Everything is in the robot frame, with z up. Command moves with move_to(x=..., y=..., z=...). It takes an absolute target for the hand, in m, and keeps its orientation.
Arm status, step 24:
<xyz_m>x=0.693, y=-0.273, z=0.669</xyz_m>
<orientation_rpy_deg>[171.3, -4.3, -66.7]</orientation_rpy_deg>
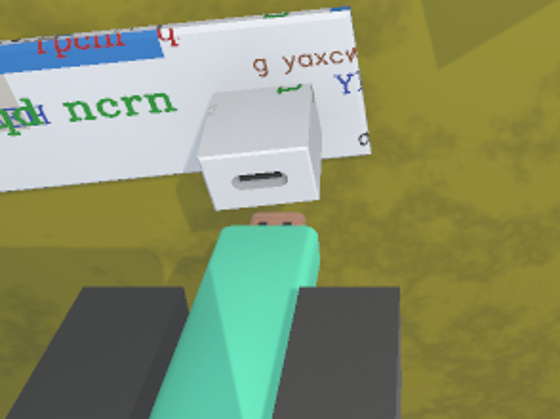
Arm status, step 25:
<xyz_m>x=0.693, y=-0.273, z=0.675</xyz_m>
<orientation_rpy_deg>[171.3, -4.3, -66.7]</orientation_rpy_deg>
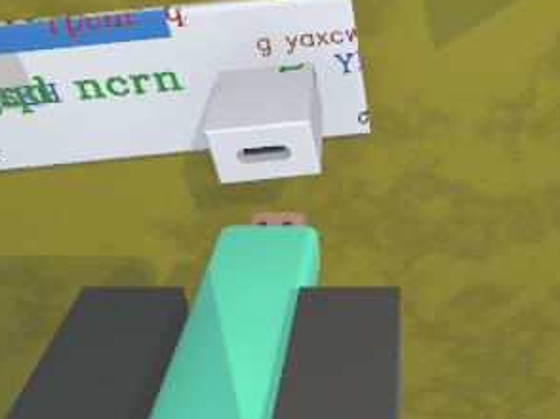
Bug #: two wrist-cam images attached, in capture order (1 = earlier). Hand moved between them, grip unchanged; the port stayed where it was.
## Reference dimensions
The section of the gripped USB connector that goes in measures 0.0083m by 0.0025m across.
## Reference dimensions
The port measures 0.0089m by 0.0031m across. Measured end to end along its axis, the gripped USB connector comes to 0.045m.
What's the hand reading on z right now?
0.675
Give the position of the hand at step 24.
x=0.693, y=-0.273, z=0.669
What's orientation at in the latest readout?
[171.3, -4.3, -66.7]
